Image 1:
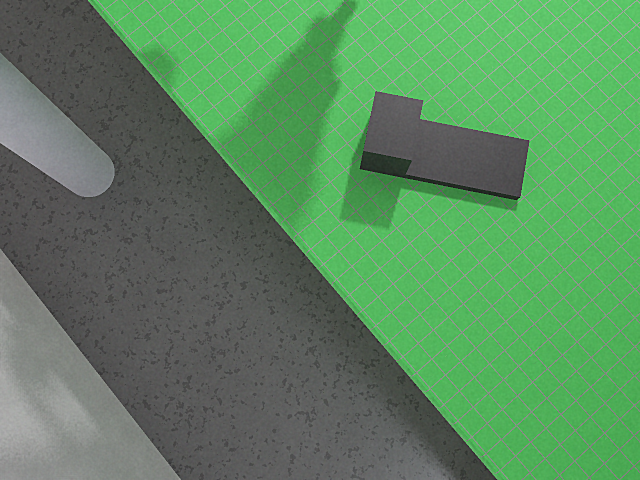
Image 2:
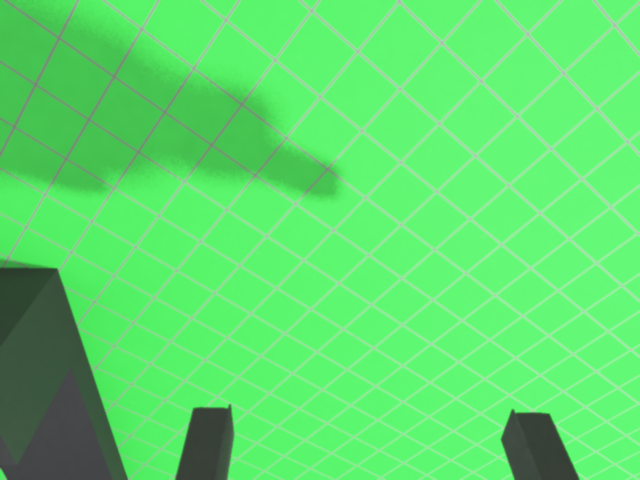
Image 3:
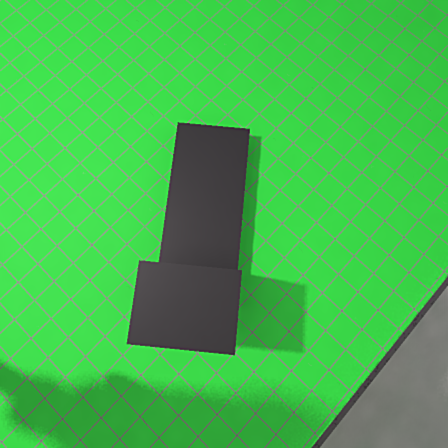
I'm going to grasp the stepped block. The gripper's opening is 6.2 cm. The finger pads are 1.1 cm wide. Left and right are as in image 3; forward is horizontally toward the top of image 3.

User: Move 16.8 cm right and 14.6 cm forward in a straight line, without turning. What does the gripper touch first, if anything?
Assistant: Nothing
